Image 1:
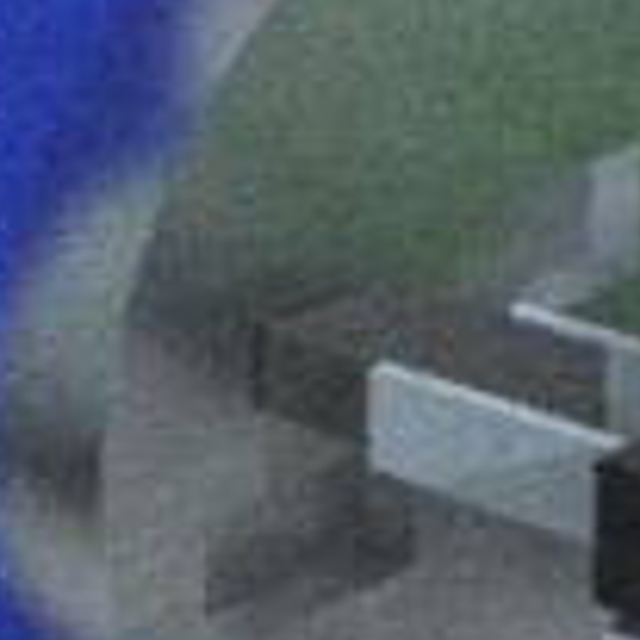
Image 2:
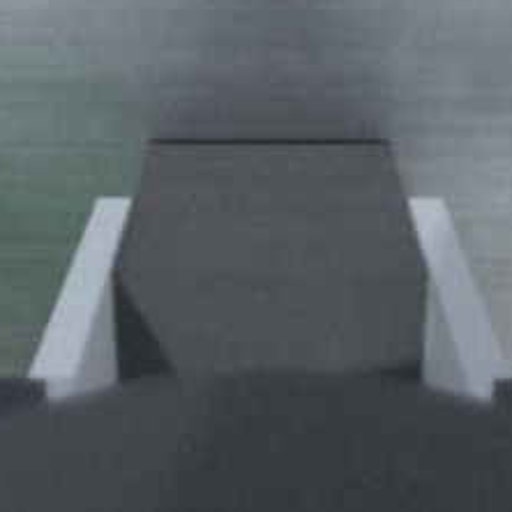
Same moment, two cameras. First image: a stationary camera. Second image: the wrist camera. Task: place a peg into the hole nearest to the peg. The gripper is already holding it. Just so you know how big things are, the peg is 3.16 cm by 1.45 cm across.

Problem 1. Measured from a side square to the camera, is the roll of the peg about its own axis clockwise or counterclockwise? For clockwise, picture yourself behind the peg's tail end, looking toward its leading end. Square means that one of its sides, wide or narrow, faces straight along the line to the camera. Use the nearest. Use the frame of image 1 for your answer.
counterclockwise

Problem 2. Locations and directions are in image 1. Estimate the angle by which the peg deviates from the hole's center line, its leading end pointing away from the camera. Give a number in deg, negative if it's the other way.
-0.1
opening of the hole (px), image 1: [316, 342]
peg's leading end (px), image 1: [325, 343]
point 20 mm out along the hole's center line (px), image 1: [411, 373]
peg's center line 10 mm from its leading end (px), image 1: [372, 359]
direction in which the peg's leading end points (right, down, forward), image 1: [-0.70, -0.15, 0.70]
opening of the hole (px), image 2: [269, 193]
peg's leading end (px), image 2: [269, 196]
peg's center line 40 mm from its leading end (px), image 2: [269, 317]
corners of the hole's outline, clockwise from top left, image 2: [149, 139], [390, 139], [386, 245], [153, 245]
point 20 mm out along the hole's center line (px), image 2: [270, 245]
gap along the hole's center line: 0.0019 m
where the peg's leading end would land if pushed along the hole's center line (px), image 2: [269, 191]
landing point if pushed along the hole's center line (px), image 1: [316, 341]
